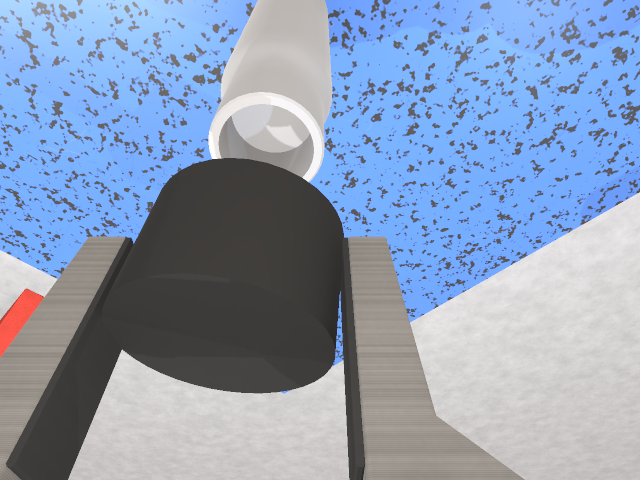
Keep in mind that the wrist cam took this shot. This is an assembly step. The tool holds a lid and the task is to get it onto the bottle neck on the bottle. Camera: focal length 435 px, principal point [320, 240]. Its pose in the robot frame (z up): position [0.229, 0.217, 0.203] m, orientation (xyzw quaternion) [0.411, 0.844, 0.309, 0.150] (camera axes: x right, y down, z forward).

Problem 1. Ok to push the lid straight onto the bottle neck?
No. Tilt the lid's back end 3.2° right and 8.5° toward the camera, pivoting on its leading end. Then guide it straight on.

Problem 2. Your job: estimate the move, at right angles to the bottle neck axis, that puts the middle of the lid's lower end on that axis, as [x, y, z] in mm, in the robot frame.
[-0.2, -0.2, 0.0]

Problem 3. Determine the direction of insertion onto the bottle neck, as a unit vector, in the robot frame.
[0.00, 0.00, -1.00]

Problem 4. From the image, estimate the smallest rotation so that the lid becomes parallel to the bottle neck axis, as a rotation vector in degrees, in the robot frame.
[1, -9, 0]
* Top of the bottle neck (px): [266, 149]
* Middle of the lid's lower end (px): [251, 232]
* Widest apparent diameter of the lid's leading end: 190 px
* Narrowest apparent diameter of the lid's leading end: 125 px
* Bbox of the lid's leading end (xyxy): [157, 156, 343, 287]
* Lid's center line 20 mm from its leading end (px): [224, 330]
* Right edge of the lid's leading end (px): [340, 253]
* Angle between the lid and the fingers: 9.1°
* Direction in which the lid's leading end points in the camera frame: [0.09, -0.74, 0.67]
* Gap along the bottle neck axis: 29.9 mm
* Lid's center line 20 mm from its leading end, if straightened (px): [234, 320]
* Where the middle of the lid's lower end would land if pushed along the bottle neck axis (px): [266, 150]
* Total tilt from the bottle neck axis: 9.1°
